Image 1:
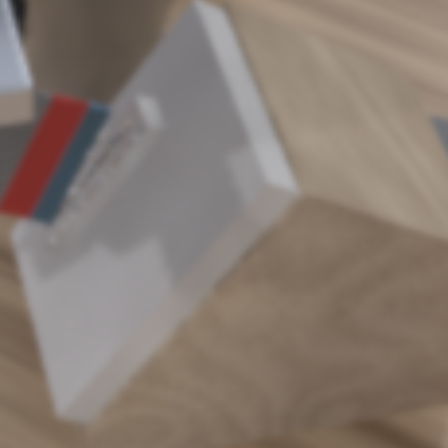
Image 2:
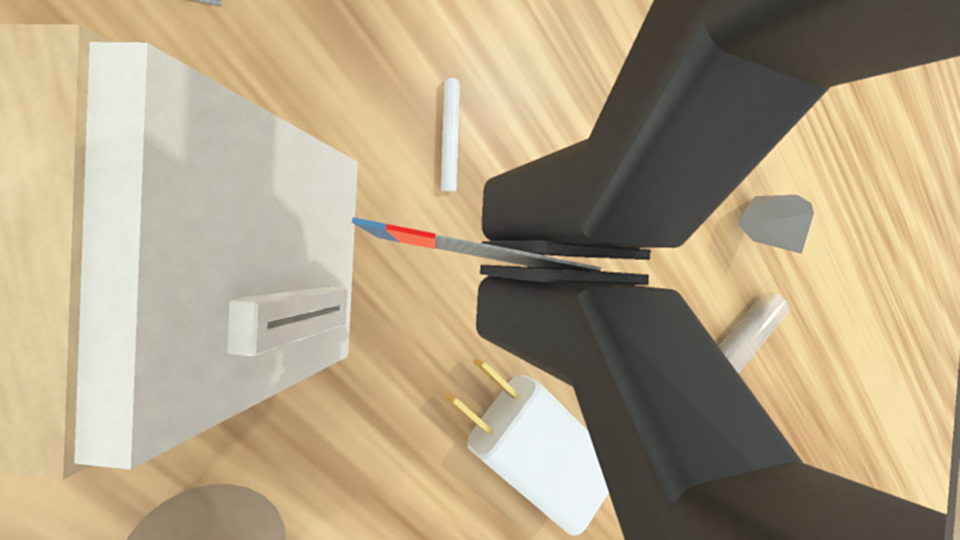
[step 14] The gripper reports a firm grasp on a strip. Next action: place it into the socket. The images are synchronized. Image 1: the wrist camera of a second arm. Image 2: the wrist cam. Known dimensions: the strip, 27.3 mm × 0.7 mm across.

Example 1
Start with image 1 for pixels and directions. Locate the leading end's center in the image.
(80, 168)
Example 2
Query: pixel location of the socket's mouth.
(89, 173)
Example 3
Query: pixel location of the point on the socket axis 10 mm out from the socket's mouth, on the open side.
(42, 159)
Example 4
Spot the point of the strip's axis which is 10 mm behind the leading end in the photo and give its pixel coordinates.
(23, 155)
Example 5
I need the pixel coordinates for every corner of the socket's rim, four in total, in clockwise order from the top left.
(130, 119), (132, 123), (49, 226), (48, 221)
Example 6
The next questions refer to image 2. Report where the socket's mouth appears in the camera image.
(310, 315)
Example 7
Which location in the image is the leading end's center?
(367, 229)
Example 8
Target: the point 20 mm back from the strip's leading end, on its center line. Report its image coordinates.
(501, 255)
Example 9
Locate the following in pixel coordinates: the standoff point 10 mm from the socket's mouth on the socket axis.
(366, 319)
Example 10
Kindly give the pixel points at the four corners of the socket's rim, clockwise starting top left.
(268, 322), (341, 305), (341, 310), (268, 329)
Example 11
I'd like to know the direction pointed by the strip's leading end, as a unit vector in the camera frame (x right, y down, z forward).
[-0.98, -0.19, -0.09]
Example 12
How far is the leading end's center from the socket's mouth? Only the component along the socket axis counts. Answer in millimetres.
13 mm
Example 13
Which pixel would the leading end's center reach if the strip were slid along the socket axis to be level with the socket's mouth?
(280, 225)
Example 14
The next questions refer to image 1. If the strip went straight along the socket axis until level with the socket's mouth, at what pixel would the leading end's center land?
(145, 188)
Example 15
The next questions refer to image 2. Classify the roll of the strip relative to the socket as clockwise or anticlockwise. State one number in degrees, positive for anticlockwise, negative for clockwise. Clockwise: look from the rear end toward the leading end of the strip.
-3
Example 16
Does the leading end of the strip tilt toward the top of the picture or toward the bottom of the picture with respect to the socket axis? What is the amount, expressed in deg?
7° up
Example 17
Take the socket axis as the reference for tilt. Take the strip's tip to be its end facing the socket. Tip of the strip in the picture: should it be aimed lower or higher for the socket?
lower
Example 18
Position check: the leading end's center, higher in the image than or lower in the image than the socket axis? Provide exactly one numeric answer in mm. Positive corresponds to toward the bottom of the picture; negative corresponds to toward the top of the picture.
-14
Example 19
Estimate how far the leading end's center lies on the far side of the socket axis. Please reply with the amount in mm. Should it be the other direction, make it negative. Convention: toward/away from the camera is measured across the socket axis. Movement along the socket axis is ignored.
-13
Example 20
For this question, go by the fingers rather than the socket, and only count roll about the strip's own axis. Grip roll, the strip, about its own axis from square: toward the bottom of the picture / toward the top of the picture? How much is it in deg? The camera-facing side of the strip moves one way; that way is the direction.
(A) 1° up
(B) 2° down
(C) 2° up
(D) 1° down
C
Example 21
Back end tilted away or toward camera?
away
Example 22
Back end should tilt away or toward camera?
toward
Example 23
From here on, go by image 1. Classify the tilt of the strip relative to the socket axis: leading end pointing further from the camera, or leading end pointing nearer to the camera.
Nearer
